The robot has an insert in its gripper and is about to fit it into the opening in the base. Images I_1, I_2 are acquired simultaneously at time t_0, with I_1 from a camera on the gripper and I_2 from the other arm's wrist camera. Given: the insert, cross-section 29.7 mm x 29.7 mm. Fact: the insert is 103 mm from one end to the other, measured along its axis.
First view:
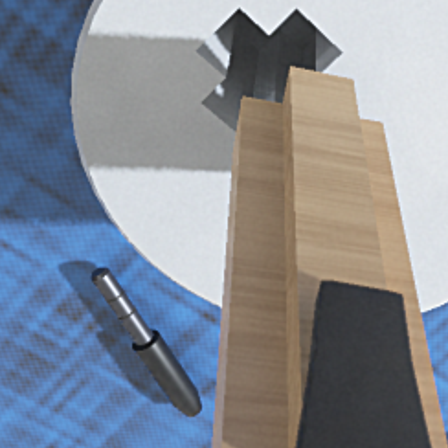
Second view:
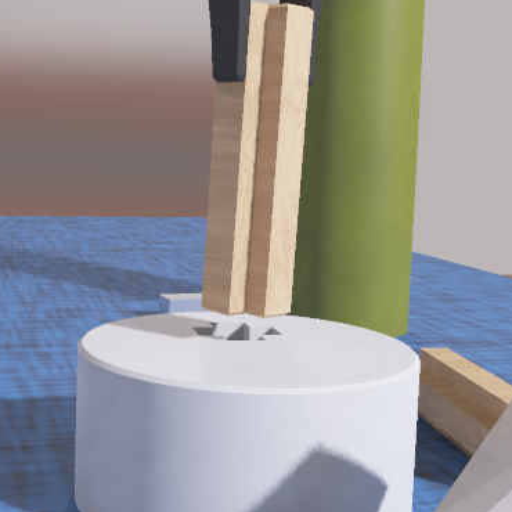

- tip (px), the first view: [307, 134]
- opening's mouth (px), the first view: [270, 78]
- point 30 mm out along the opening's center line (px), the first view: [264, 145]
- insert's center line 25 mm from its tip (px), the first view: [311, 196]
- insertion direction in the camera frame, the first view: [-0.06, -0.61, 0.79]
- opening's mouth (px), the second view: [236, 331]
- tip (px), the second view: [244, 308]
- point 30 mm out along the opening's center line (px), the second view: [239, 248]
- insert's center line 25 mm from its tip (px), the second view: [250, 237]
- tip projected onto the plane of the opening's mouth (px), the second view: [243, 337]
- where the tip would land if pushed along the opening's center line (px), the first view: [307, 112]
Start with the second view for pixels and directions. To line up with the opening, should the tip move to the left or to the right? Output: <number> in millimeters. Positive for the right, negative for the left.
-2.6
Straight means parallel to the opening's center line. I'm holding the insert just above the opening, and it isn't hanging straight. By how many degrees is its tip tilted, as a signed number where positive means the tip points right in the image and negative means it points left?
-2°
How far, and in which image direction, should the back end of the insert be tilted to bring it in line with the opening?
2° to the left
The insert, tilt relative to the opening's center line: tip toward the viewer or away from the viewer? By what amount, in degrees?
away, 1°
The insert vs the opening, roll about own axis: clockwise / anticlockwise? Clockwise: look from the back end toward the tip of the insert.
anticlockwise
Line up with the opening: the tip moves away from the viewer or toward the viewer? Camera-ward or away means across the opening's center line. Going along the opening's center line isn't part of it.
away
